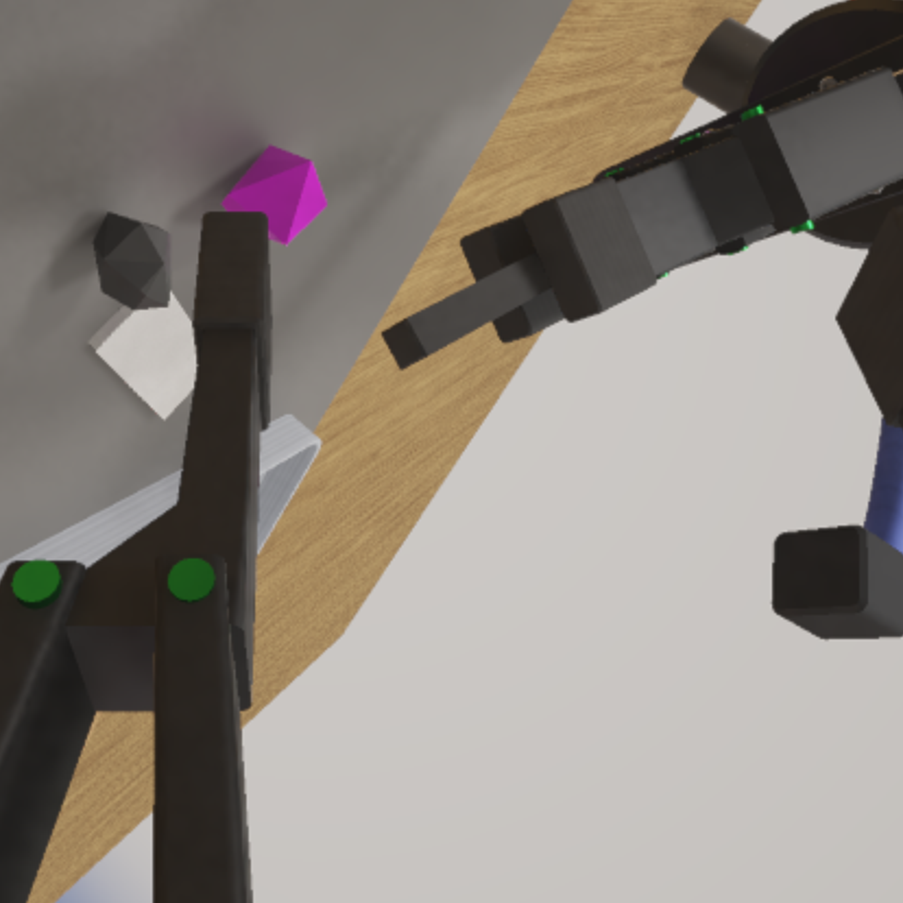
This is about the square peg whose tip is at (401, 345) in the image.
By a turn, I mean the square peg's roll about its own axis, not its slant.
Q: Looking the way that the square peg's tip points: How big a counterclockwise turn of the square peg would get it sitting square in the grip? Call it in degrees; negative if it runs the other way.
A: 6.4
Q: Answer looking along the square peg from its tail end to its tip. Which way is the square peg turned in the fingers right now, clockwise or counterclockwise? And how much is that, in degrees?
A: Clockwise, 6.4°
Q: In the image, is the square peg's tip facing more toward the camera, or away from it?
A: Toward
